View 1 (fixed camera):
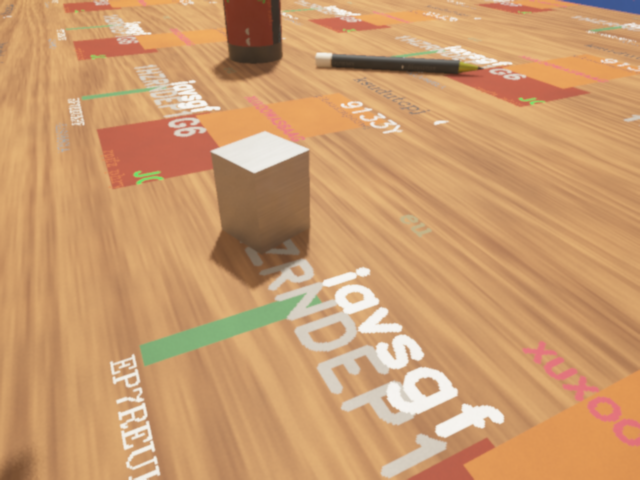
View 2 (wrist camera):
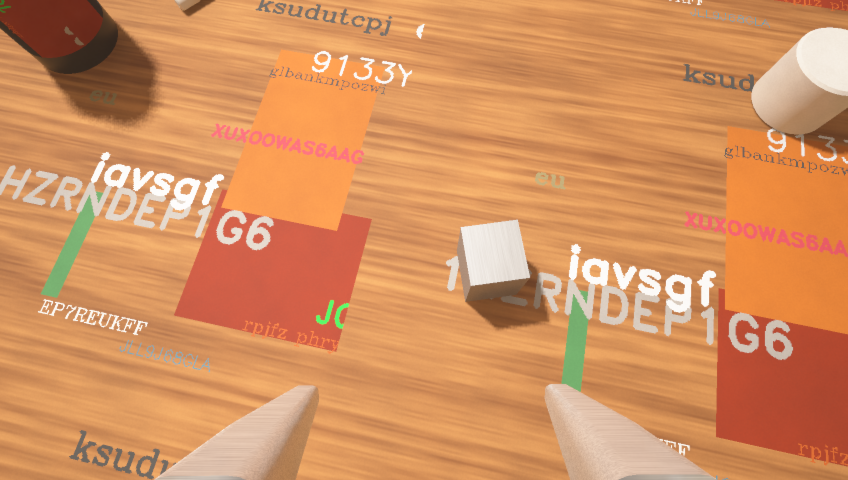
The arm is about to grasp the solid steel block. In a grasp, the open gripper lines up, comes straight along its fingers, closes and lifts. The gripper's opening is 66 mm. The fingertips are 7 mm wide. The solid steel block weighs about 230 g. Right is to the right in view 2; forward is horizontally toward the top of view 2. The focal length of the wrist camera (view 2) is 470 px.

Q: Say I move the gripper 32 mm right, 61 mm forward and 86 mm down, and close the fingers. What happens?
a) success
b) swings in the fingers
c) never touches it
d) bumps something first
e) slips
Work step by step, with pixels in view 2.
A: Open fingertips: (428, 269) and (559, 268)
Their height above the table: 15 mm
Way in: clear.
The fingers overlap it by 26 mm from their tips.
Width at the pads: 28 mm
Once gripped, the pads press on it head-on.
Weight: about 230 g
Center of mass: (490, 263)
The pads can hold that.
Answer: a
